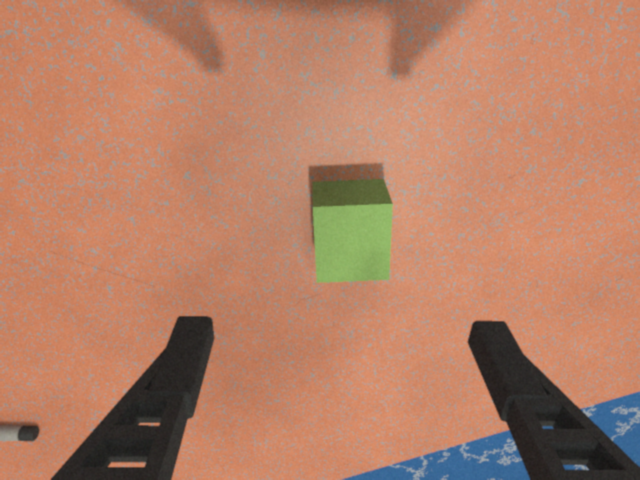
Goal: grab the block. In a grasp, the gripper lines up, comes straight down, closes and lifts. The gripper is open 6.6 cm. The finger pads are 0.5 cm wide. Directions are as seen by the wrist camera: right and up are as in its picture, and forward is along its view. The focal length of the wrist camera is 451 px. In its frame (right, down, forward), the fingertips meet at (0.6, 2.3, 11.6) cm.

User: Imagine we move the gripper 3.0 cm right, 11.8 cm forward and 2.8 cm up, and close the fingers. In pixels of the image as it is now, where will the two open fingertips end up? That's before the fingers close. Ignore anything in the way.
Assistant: (325, 228) and (451, 231)

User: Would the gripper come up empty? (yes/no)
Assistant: yes
